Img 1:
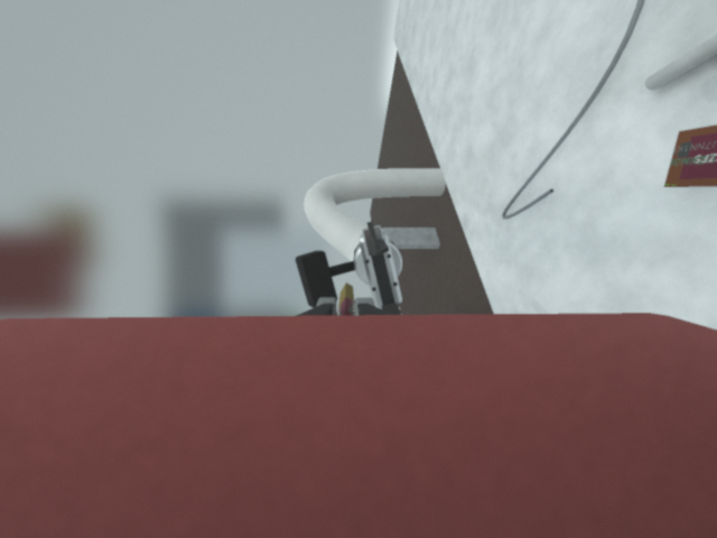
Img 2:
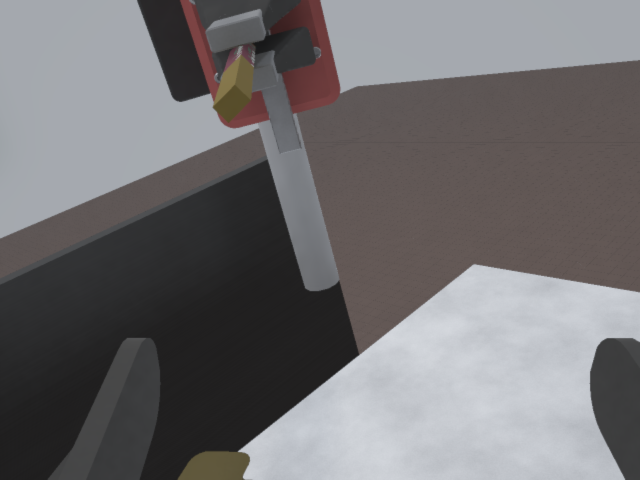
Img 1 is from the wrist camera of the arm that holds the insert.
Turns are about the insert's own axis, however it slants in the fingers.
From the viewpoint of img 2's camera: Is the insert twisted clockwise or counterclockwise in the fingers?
Counterclockwise
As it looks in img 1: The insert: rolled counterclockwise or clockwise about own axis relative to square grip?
Clockwise
